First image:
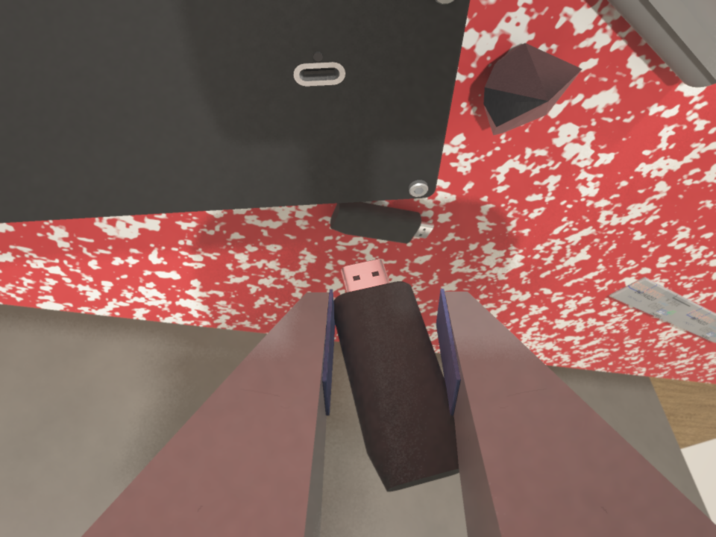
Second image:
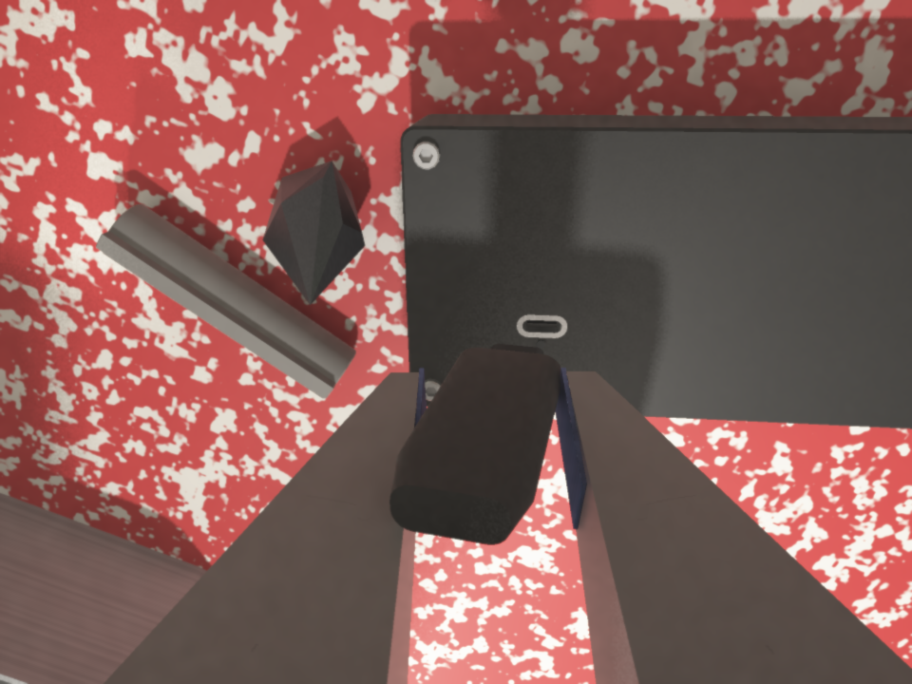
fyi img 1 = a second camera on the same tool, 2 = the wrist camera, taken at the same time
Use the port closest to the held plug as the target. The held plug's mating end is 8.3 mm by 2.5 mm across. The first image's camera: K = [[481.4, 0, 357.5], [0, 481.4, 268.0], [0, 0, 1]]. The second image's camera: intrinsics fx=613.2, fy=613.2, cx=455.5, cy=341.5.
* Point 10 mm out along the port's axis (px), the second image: [543, 345]
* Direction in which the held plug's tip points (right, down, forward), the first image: [-0.24, -0.82, 0.53]
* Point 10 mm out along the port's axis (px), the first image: [320, 103]
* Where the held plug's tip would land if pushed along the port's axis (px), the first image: [348, 123]
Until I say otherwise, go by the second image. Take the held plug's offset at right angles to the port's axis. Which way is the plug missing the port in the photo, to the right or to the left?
It's missing it to the left.
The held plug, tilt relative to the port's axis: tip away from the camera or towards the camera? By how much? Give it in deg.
Away, 3°
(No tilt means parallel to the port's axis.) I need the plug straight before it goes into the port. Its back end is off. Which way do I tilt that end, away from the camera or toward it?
Away from the camera.
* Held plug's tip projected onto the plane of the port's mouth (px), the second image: [517, 267]
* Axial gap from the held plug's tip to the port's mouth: 41.8 mm
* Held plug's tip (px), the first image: [361, 265]
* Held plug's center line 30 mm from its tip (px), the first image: [407, 417]
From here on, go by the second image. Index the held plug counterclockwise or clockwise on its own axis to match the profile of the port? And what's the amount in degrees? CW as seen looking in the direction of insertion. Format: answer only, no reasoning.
Clockwise, 1°
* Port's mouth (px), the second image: [542, 326]
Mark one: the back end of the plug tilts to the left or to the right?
left
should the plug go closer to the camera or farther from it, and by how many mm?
farther from the camera, 14.1 mm
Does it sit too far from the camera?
No.
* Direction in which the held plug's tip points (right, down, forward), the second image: [0.26, -0.39, 0.89]
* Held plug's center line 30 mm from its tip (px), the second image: [472, 460]
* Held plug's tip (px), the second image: [517, 352]
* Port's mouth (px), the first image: [319, 74]
